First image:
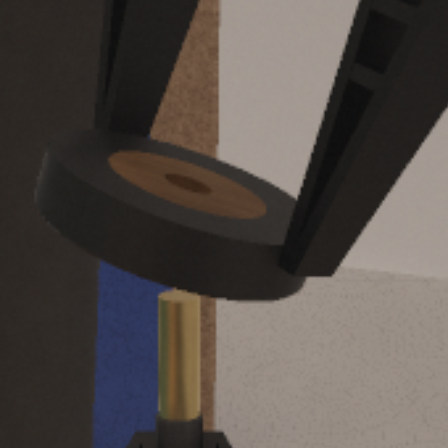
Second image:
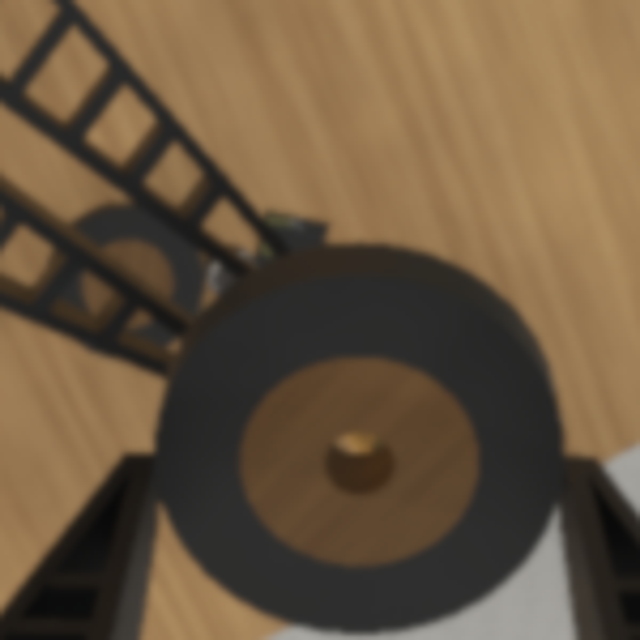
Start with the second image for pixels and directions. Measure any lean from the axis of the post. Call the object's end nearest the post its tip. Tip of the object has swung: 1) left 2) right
2
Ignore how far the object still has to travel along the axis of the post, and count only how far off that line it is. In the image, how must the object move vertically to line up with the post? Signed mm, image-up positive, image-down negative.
-8.6 mm
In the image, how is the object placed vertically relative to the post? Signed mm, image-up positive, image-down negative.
+8.6 mm
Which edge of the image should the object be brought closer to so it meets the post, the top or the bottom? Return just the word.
bottom
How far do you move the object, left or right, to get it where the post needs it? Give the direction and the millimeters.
8.3 mm right
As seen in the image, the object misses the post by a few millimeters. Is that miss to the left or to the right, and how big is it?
To the left, 8.3 mm
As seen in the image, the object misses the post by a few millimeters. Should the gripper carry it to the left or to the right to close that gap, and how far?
To the right, 8.3 mm
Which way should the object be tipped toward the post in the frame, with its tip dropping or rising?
dropping
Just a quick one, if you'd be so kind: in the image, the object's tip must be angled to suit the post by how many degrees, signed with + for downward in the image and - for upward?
+10°
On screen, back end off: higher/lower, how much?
Lower, 10°
